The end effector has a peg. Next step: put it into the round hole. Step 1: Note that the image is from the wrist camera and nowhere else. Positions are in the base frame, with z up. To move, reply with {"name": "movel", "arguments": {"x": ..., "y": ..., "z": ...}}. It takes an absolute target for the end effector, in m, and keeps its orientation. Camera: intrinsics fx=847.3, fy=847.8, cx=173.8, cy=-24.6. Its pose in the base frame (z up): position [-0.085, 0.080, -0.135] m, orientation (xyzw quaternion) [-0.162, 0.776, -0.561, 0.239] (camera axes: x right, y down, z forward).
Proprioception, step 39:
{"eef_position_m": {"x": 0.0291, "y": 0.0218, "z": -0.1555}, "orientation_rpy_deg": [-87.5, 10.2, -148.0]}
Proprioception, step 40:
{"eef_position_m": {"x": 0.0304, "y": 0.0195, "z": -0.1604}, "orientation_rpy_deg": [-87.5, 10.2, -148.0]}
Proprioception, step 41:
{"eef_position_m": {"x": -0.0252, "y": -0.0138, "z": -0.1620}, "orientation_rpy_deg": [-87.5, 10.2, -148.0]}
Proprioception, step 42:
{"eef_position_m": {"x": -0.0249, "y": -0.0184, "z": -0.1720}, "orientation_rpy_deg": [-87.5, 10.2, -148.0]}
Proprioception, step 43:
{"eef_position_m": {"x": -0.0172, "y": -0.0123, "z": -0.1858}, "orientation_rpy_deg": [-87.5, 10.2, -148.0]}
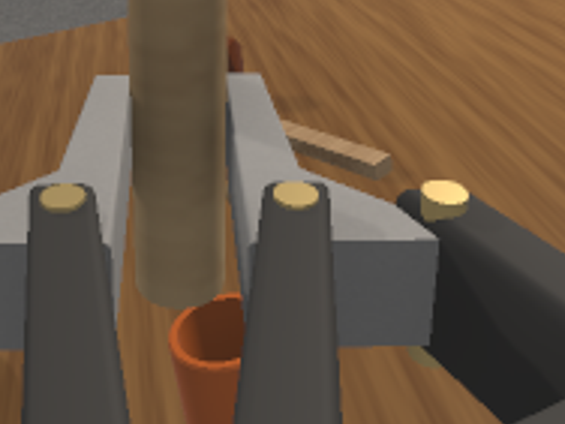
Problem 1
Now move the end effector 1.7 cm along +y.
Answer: {"name": "movel", "arguments": {"x": -0.0172, "y": 0.0047, "z": -0.1858}}
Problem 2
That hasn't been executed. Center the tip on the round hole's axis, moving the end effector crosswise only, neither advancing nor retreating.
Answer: {"name": "movel", "arguments": {"x": -0.0209, "y": -0.0155, "z": -0.1858}}
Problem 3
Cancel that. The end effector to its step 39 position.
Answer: {"name": "movel", "arguments": {"x": 0.0291, "y": 0.0218, "z": -0.1555}}
